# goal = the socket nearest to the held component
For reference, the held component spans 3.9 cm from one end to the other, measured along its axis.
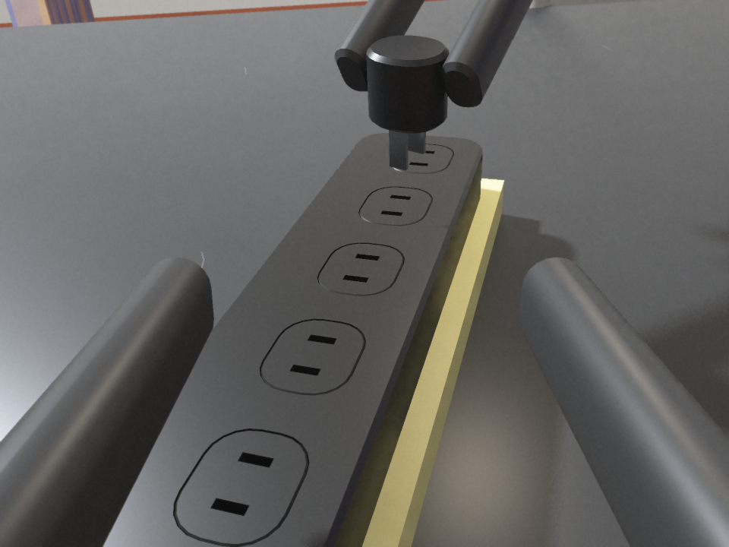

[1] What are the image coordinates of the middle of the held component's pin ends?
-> (407, 159)
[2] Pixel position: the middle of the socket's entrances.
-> (396, 205)
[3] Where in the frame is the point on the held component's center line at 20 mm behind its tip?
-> (407, 104)
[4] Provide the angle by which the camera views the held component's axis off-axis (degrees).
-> 61.4
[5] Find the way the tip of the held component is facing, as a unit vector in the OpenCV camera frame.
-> [0.04, 0.78, 0.62]
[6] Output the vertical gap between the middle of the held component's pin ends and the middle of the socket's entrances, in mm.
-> 18.0
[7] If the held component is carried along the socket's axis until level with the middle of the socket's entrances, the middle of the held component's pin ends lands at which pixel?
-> (408, 207)
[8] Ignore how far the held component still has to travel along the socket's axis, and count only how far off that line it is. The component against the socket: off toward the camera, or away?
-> toward the camera
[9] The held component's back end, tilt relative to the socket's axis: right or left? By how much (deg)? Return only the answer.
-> 0.4° right
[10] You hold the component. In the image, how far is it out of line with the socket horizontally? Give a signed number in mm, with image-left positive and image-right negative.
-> -4.3 mm
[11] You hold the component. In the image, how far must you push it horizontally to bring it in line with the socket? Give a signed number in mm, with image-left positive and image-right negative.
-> +4.3 mm
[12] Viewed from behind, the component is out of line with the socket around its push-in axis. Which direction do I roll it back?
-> Counterclockwise
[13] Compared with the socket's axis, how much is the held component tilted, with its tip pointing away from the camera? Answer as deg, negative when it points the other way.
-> 5.3
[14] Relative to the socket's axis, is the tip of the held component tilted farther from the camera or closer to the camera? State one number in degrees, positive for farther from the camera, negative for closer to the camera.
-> 5.3
